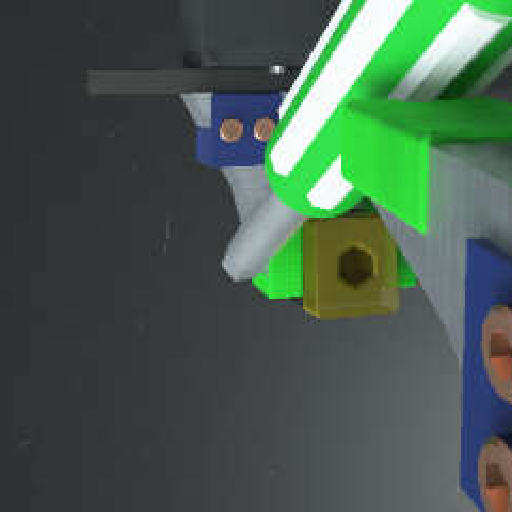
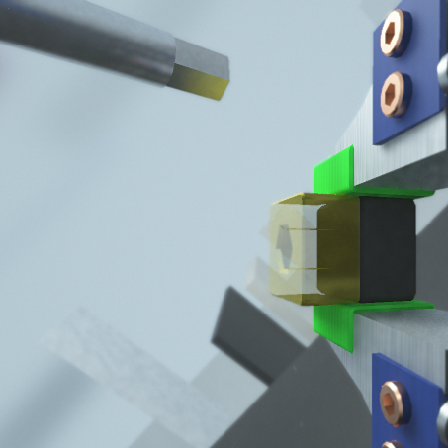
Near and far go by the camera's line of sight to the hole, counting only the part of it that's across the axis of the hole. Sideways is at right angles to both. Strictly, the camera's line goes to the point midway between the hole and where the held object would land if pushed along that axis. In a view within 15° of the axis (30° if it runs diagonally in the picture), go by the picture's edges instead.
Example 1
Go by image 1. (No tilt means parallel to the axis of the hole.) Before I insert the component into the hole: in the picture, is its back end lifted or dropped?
Lifted

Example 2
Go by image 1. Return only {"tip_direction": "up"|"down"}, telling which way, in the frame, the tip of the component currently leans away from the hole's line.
{"tip_direction": "down"}

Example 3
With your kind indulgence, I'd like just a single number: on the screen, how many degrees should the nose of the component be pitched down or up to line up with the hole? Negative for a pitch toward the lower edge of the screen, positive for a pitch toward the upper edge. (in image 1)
+18°

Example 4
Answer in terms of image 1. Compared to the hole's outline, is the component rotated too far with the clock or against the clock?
with

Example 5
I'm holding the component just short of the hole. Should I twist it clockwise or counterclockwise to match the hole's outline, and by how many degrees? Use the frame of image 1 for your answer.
Counterclockwise, 24 degrees.

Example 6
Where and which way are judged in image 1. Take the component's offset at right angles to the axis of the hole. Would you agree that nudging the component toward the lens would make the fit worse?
Yes

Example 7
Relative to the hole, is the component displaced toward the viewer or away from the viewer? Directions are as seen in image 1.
Toward the viewer
